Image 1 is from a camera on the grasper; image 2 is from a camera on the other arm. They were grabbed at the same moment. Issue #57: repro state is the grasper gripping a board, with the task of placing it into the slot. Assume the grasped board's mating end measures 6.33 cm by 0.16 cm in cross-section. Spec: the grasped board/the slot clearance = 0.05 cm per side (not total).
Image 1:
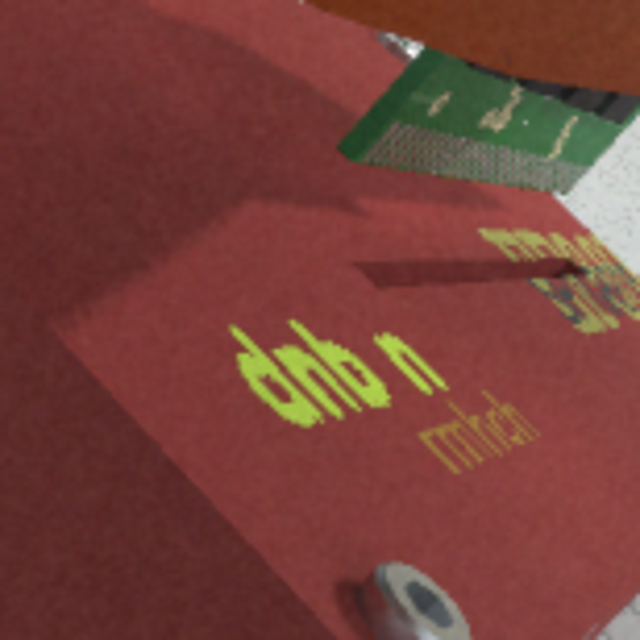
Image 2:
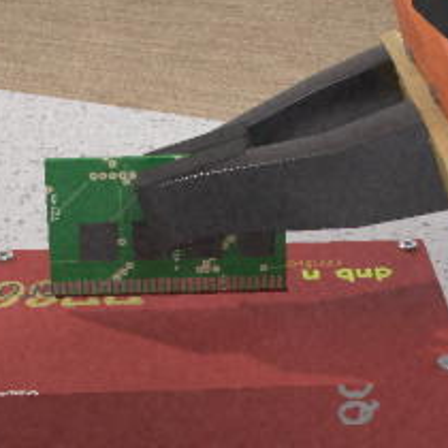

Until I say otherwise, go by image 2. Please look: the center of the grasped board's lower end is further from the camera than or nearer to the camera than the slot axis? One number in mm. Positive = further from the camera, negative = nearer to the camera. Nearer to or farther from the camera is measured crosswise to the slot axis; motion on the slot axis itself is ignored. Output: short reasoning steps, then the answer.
Image 2: lower end at [169, 290], slot at [172, 292]
Image 1: lower end at [474, 177], slot at [494, 270]
Let g be the gap along the axis, d the offset away from image 2's camera, and s the offset to the right in image 2
s ≈ -0.7 mm
In image 2 it looks 0.6 mm out along the axis: 0.87 g + 0.5 d = 0.6
In image 1 it looks -6.7 mm across the axis (right is positive): 0.99 d - 0.11 s = -6.7
Solving: g = 4.6 mm, d = -6.8 mm
So: -6.8
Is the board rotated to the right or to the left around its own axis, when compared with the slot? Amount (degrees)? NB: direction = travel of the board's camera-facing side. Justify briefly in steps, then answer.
Across its lower end, its midline runs from [56, 293] to [282, 286]
Matched to the slot, that would run from [56, 293] to [282, 286]
So it's rolled about 0°
So: 0°
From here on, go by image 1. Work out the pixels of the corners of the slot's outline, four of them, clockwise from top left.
[350, 261], [569, 258], [587, 275], [377, 288]
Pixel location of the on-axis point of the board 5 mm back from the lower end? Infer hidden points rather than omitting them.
[512, 134]
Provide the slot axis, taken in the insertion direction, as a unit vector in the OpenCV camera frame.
[-0.67, 0.74, 0.09]
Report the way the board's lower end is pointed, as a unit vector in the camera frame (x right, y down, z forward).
[-0.67, 0.74, 0.09]
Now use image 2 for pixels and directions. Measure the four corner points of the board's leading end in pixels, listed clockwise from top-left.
[56, 292], [282, 285], [282, 288], [55, 295]
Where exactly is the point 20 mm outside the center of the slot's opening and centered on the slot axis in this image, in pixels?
[170, 225]
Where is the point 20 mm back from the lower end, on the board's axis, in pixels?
[167, 221]
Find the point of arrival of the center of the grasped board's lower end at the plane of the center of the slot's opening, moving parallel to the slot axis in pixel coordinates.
[170, 305]
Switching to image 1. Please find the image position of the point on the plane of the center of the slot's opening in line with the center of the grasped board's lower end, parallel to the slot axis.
[439, 215]
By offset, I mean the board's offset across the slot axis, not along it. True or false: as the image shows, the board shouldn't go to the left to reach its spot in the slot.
True
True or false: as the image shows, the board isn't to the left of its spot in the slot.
False
